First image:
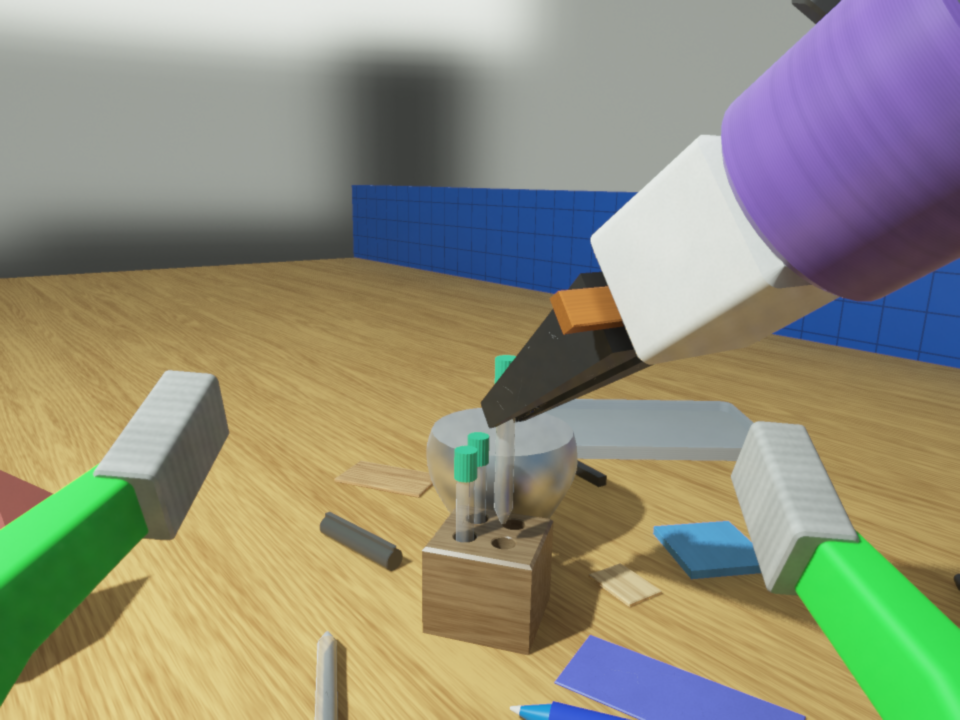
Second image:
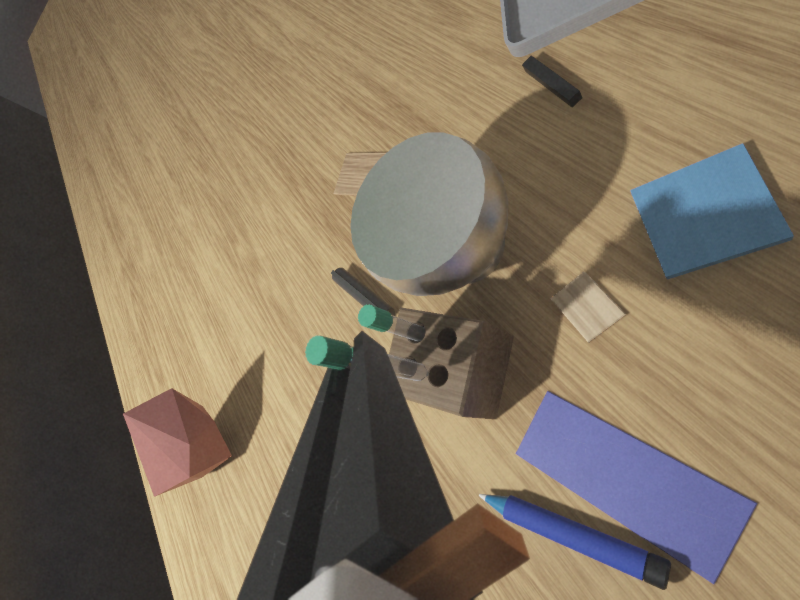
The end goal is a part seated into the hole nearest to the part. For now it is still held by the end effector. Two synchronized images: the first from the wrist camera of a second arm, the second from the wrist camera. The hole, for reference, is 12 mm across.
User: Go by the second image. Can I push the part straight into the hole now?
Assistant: Yes. It's lined up and straight, so slide it straight in.

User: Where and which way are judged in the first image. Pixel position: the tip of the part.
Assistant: (503, 523)

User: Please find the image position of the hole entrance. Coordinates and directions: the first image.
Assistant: (503, 542)

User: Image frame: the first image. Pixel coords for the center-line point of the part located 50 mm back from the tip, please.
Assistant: (505, 426)

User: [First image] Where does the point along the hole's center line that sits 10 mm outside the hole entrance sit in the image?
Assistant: (504, 524)

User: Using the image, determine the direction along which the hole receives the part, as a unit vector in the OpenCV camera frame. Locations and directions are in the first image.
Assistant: [-0.02, 0.97, 0.25]

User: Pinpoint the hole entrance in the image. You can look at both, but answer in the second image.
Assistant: (438, 375)

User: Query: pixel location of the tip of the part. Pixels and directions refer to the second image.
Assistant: (426, 373)

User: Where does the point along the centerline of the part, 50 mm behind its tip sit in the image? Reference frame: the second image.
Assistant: (369, 361)

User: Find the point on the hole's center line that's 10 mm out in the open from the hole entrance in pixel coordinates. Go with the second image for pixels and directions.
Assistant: (428, 373)

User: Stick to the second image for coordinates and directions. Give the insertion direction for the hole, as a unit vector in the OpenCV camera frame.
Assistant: [0.56, 0.23, 0.79]

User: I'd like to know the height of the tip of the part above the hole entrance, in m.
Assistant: 0.0109 m

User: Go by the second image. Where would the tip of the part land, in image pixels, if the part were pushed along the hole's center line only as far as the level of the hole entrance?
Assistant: (437, 376)

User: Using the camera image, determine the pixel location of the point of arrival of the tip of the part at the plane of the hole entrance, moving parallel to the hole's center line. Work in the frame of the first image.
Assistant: (502, 543)
